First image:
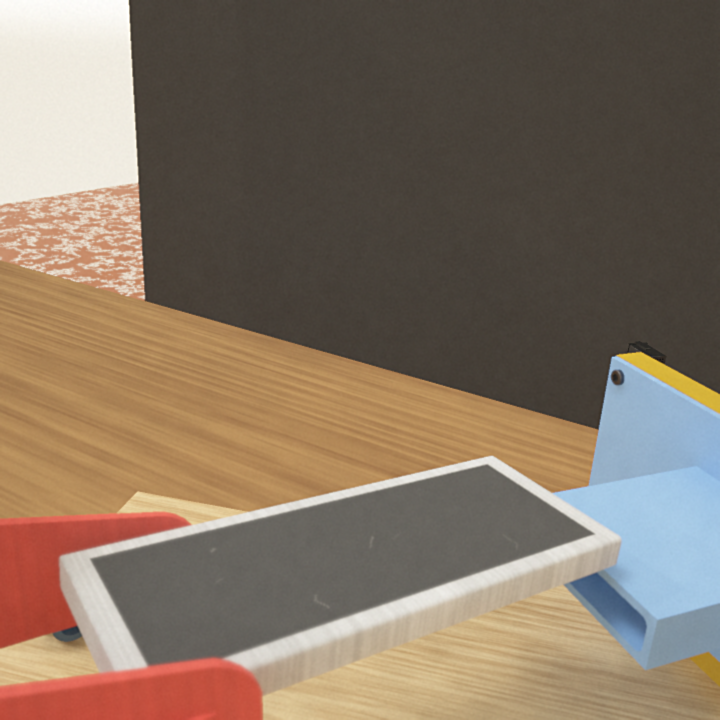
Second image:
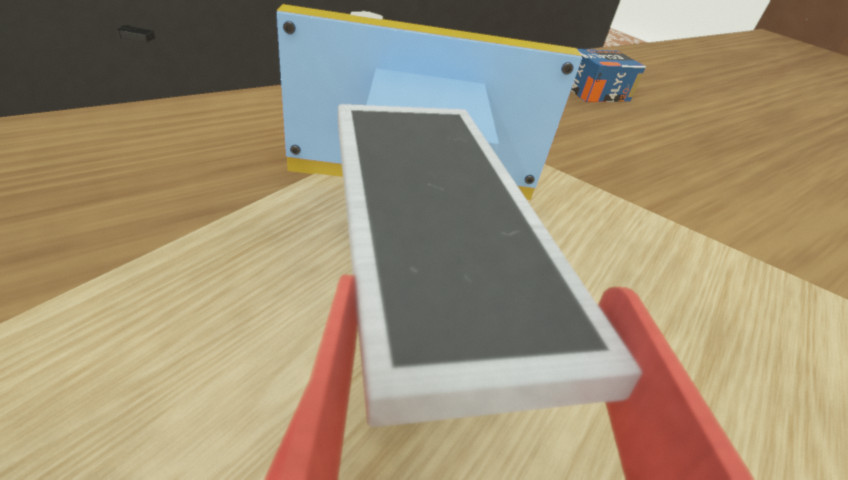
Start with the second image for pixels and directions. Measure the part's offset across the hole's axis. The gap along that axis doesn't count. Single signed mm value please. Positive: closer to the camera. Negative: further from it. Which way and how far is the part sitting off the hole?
16.1

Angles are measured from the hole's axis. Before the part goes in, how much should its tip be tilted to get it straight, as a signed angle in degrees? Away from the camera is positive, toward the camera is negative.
-3°

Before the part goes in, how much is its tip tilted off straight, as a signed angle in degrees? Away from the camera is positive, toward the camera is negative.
+3°

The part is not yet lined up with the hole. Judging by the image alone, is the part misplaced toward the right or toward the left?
Toward the left

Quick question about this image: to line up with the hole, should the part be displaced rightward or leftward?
It should be displaced rightward.

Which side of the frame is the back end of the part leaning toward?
Right

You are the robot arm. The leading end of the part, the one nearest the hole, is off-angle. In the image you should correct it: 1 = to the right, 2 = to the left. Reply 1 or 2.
1

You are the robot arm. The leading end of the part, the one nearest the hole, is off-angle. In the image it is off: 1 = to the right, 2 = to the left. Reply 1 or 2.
2

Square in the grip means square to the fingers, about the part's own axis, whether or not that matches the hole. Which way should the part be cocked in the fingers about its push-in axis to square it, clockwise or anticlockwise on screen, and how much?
anticlockwise, 4°

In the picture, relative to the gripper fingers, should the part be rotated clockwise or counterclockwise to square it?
It should be rotated counterclockwise.

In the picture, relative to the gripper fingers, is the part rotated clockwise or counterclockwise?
It's rotated clockwise.
